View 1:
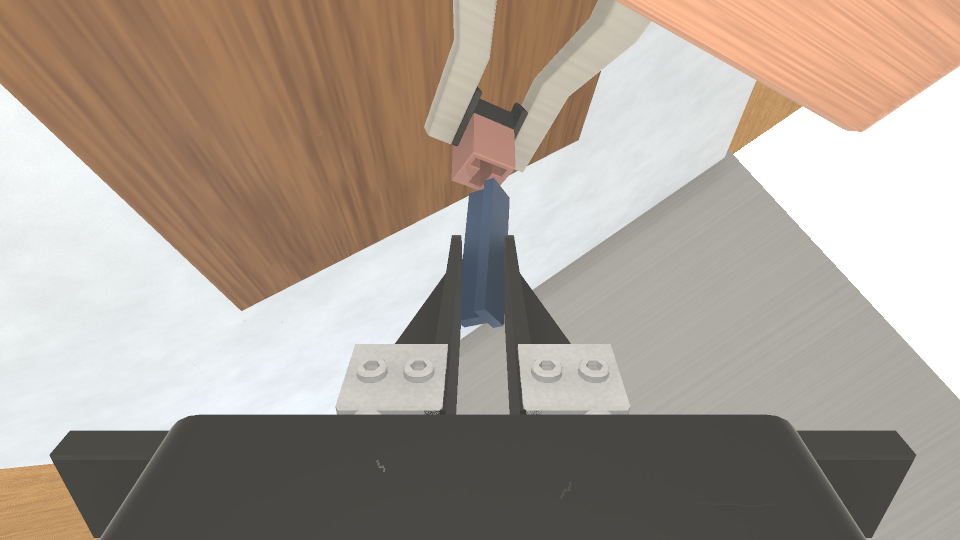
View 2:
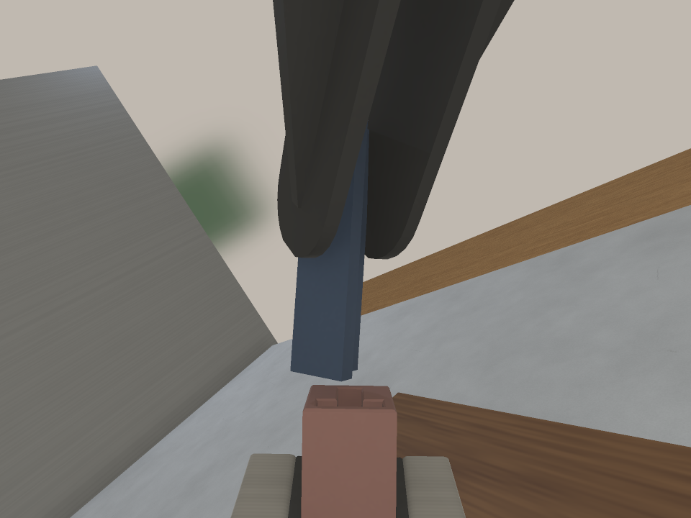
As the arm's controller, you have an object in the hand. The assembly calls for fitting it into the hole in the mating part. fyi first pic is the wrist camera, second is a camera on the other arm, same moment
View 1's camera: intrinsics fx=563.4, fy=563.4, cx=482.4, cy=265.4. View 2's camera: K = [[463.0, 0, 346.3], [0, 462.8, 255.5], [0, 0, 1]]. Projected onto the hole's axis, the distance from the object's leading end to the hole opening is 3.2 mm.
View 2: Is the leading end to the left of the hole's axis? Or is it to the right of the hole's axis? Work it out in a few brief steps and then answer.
Leading end at (332,371), hole at (349,396)
Gap along the axis ≈ 3.2 mm
Pushed straight in, it lands at (332,390)
Its miss has a component of 17.7 px left
Scale that way ≈ 5.93 px/mm
Offset = 17.7 / 5.93 = 3.0 mm
Answer: Left
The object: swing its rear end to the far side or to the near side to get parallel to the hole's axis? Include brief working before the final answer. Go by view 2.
If it were straight, the object would be seen about 77° from end-on
It's seen about 79° from end-on
Its rear end leans 79 - 77 = 2° to the far side, so its leading end points to the near side
Answer: Near side
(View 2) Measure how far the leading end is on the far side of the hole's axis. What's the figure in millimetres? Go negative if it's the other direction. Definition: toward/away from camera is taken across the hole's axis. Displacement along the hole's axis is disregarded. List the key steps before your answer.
View 2: leading end at (332,371), hole at (349,396)
View 1: leading end at (486,192), hole at (483,175)
Let g be the gap along the axis, d the offset away from view 2's camera, and s the offset to the right in view 2
s ≈ -3.0 mm
In view 2 it looks 3.9 mm out along the axis: 0.96 g + 0.28 d + 0.01 s = 3.9
In view 1 it looks 1.2 mm across the axis (right is positive): -0.47 d - 0.88 s = 1.2
Solving: g = 3.2 mm, d = 3.1 mm
Answer: 3.1
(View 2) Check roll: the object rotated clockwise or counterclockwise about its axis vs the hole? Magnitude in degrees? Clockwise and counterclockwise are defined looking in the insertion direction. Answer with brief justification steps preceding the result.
Across its leading end, its midline runs from (308,367) to (358,376)
Matched to the hole, that would run from (302,370) to (362,373)
So it's rolled about 32° clockwise
Answer: Clockwise, 32°
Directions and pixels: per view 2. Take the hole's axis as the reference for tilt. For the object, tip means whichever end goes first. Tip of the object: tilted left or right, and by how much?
Left by 3°
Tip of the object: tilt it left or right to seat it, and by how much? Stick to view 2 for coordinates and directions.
Right by 3°
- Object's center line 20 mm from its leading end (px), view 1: (482,247)
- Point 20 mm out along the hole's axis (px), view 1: (483,229)
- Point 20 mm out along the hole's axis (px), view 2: (351,275)
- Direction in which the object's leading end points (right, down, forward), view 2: [-0.06, 1.00, -0.05]
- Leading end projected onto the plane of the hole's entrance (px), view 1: (486,184)
